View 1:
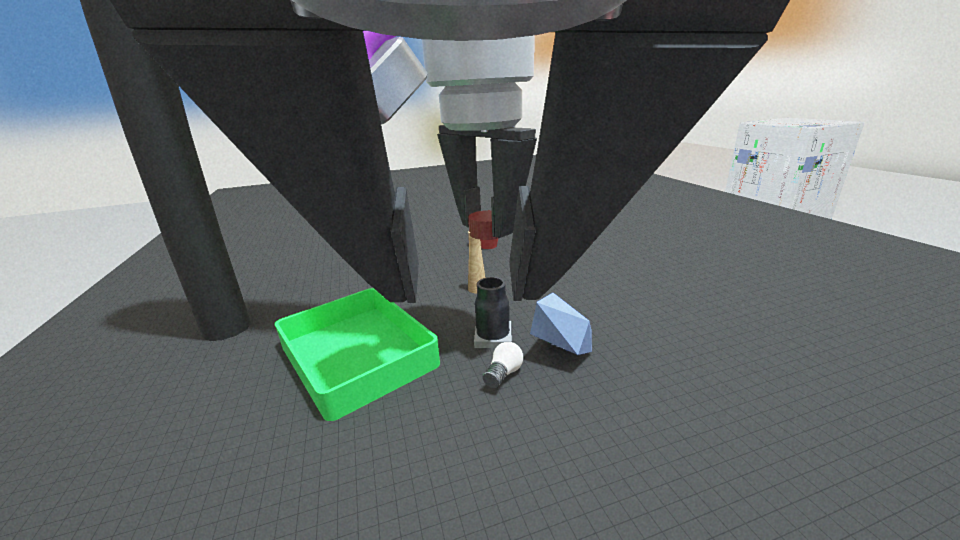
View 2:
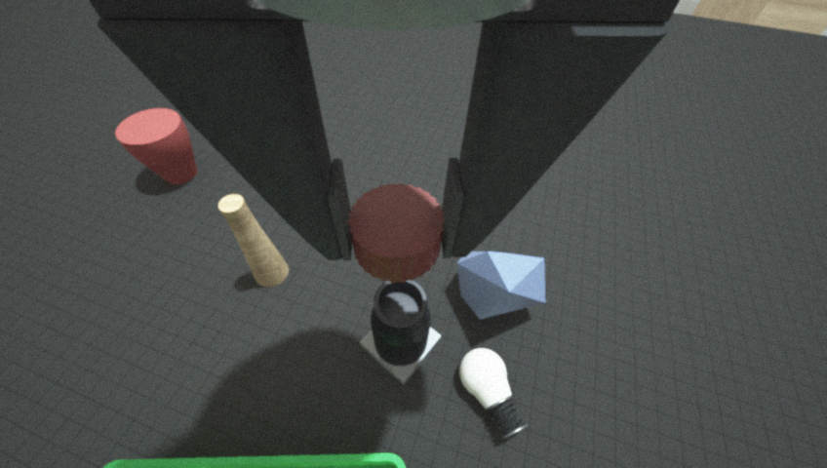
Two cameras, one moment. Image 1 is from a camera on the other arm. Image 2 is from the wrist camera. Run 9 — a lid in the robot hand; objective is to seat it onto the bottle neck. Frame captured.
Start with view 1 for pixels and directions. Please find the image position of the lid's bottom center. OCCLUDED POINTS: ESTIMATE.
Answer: (488, 233)
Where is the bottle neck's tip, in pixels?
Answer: (490, 282)
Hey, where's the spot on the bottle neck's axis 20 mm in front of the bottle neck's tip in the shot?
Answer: (490, 260)
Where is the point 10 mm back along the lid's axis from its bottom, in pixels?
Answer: (487, 221)
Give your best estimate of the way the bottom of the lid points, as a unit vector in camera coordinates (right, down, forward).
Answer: [0.05, 0.90, 0.42]
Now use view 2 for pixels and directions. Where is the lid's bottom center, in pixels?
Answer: (397, 244)
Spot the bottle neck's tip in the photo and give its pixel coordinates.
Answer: (400, 300)
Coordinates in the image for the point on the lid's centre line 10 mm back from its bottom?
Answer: (396, 226)
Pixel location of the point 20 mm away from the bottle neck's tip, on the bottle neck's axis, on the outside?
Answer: (400, 278)
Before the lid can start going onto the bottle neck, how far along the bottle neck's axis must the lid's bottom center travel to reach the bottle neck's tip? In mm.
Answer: 42.6 mm
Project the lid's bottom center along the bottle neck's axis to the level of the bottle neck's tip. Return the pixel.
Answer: (398, 300)
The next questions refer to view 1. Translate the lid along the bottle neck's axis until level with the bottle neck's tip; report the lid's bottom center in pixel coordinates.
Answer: (490, 282)
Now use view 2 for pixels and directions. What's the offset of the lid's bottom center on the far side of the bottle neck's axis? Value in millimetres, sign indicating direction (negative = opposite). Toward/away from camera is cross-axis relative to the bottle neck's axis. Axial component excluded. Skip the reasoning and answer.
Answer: 0.3
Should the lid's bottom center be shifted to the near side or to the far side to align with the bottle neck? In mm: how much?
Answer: 0.3 mm to the near side
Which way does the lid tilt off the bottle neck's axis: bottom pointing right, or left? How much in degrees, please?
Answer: 0°
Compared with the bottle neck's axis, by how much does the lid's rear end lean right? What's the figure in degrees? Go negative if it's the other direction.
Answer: 0
